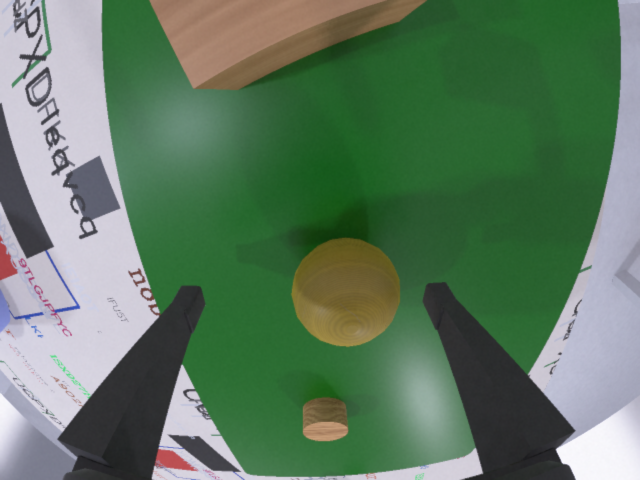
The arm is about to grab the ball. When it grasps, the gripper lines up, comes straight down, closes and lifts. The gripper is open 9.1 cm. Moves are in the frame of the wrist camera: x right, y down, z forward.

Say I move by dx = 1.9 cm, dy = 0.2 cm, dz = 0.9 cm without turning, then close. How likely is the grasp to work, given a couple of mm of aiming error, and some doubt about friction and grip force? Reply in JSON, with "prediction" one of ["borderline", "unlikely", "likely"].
{"prediction": "likely"}
